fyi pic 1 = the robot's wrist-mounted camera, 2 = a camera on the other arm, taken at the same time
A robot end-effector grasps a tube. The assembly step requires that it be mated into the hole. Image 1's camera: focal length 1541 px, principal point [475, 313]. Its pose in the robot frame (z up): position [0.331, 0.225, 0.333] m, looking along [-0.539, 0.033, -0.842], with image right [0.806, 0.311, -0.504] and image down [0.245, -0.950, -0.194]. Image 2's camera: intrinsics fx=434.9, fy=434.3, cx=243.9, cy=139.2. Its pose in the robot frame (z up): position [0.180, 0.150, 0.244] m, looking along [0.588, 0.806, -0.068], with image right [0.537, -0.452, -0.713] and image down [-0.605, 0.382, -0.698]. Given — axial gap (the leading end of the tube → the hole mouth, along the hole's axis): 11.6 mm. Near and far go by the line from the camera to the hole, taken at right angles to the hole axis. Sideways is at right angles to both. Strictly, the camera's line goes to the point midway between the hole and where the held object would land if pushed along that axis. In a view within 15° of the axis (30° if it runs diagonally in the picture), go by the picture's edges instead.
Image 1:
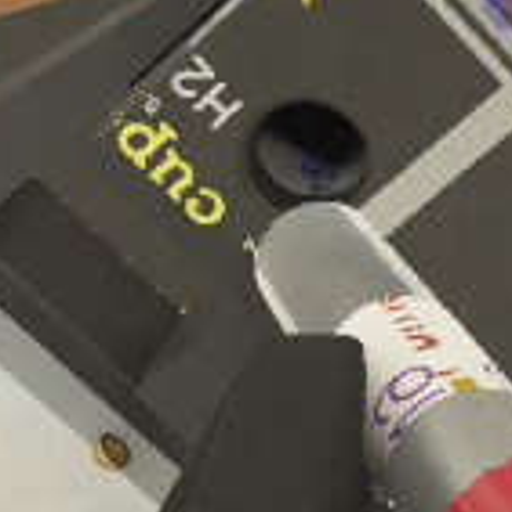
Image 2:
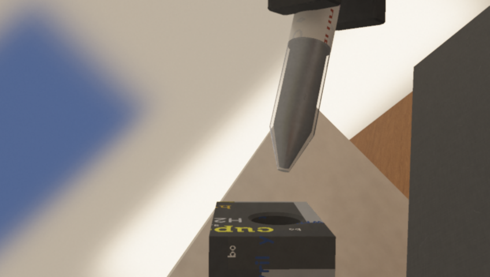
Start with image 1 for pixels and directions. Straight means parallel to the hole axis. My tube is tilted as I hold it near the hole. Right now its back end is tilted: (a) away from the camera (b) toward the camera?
b
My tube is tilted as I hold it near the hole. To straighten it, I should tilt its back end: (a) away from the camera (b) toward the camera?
a
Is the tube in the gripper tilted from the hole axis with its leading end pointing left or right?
Left
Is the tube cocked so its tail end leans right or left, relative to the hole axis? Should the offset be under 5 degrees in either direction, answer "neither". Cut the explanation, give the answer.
Right
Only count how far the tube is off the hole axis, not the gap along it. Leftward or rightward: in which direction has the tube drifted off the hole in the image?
Rightward
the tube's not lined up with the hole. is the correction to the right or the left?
to the left
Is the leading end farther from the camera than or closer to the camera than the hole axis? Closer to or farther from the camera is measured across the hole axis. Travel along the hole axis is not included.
Farther
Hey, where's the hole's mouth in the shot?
[306, 162]
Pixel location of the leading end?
[292, 225]
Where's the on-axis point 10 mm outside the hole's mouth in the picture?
[293, 198]
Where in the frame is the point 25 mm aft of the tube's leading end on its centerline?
[368, 329]
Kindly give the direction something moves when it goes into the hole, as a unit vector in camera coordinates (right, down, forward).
[0.02, -0.41, 0.91]
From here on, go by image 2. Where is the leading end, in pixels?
[283, 170]
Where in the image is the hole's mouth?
[275, 218]
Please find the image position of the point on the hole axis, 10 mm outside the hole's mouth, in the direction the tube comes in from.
[276, 176]
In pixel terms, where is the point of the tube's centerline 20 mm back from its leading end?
[299, 92]
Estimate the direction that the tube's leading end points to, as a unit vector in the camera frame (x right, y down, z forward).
[-0.22, 0.95, -0.23]
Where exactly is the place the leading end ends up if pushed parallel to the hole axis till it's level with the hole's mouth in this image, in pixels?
[282, 219]
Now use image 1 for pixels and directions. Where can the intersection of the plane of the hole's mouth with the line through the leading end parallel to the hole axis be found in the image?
[307, 183]
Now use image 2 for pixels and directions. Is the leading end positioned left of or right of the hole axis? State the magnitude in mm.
2 mm right
